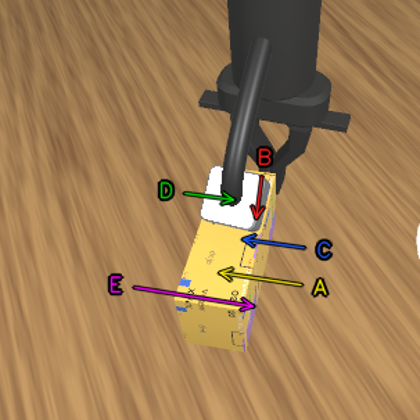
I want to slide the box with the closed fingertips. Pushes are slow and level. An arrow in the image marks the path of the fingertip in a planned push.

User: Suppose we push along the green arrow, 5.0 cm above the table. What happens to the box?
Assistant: It slides, and turns clockwise by about 20° (seen from above).

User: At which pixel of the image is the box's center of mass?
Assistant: (232, 255)

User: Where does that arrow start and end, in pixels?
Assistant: From (184, 193) to (233, 199)
